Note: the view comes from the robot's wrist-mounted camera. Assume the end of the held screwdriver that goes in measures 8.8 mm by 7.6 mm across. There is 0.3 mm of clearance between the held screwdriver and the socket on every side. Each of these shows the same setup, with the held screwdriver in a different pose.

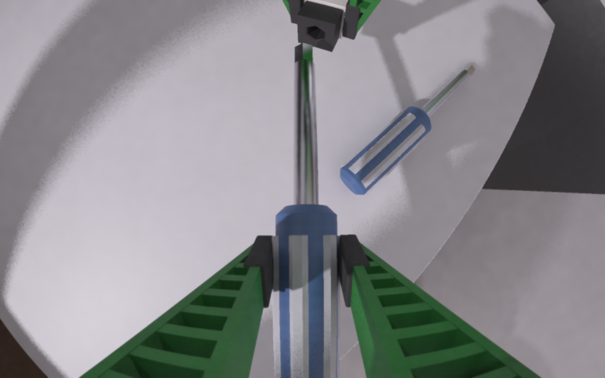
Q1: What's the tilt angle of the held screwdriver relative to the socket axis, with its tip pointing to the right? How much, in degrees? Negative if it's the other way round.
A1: -20.8
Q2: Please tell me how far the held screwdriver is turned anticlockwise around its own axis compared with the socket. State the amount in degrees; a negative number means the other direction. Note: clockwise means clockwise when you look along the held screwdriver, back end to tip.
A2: 6.7
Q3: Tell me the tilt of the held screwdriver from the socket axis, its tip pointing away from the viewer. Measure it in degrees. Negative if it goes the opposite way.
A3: 6.8
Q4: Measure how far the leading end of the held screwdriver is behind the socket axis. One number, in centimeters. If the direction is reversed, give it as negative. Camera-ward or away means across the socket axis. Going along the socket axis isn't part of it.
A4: -0.10
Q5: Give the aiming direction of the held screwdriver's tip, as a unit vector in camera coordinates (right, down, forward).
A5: [-0.01, -0.98, 0.20]

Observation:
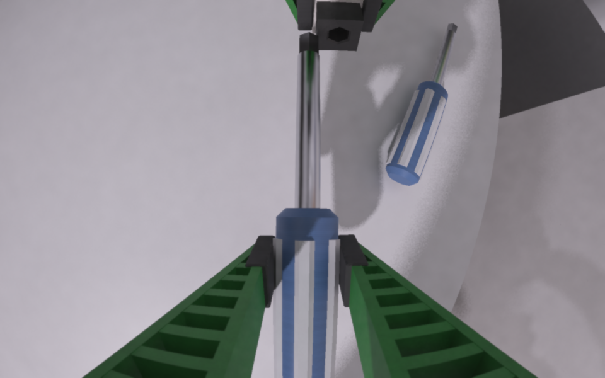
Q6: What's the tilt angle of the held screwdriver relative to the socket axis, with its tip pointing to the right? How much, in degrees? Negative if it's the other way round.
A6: 1.8
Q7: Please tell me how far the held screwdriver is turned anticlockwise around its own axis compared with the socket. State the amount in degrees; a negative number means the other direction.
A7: -3.8
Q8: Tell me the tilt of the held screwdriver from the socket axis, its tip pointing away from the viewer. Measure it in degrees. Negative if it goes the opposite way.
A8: -5.4
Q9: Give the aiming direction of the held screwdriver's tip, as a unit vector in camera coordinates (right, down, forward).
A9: [0.01, -0.99, 0.10]
